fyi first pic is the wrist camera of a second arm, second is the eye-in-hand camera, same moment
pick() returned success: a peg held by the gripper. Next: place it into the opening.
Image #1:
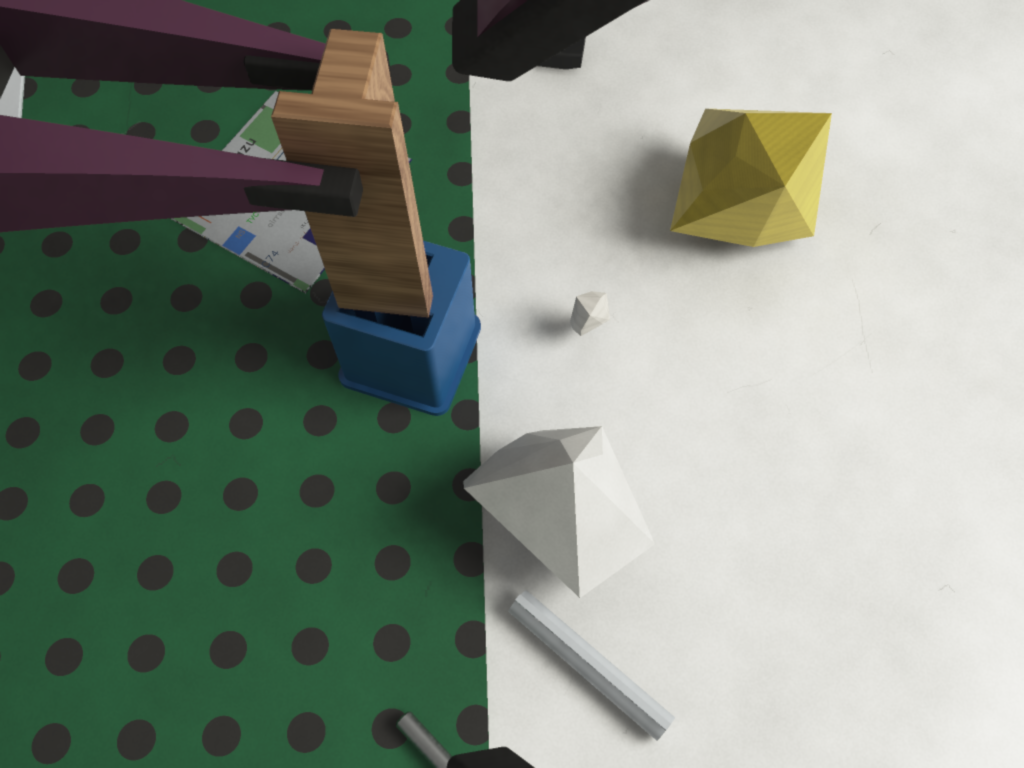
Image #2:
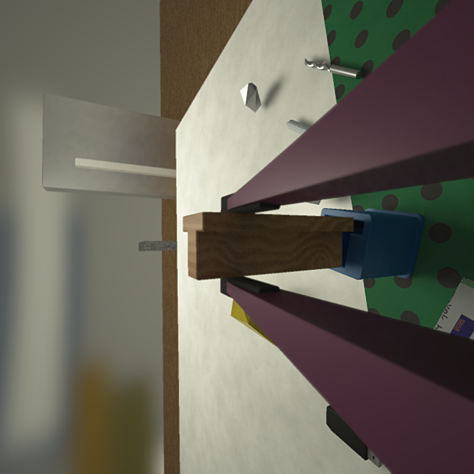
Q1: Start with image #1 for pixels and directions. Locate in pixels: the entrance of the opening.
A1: (396, 285)
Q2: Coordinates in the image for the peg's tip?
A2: (392, 274)
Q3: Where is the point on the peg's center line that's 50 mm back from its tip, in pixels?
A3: (367, 173)
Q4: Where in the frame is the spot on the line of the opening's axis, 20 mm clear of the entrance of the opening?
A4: (389, 251)
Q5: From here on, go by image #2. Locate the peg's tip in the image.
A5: (333, 242)
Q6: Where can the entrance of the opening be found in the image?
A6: (339, 241)
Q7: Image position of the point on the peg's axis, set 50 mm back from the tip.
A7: (262, 244)
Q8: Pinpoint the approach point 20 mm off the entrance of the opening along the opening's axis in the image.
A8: (314, 241)
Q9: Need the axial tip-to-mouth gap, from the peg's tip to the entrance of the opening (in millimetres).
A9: 5.6 mm
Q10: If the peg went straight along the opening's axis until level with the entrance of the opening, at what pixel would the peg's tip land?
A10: (340, 242)
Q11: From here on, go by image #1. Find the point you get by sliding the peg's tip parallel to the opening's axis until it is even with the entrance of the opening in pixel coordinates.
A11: (394, 283)
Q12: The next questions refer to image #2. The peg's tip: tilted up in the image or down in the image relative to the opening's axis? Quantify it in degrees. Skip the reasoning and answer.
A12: up, 1 deg
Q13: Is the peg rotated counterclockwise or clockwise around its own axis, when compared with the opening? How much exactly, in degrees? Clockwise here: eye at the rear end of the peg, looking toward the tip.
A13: counterclockwise, 11 deg
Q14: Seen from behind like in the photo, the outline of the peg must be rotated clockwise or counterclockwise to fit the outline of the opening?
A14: clockwise
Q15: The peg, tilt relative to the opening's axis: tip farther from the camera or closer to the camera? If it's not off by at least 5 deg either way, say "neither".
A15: neither
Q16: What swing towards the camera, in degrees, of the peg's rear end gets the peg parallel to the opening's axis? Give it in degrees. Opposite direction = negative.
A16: -1
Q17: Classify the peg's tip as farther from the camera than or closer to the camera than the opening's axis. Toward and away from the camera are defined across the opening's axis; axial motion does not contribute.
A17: closer
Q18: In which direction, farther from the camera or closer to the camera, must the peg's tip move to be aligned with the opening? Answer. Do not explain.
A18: farther
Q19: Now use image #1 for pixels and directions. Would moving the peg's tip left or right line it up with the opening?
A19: right
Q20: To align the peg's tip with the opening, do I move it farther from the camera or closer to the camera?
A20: closer
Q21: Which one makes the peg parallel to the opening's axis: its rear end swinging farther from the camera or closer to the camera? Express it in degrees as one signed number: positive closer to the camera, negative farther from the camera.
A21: 1
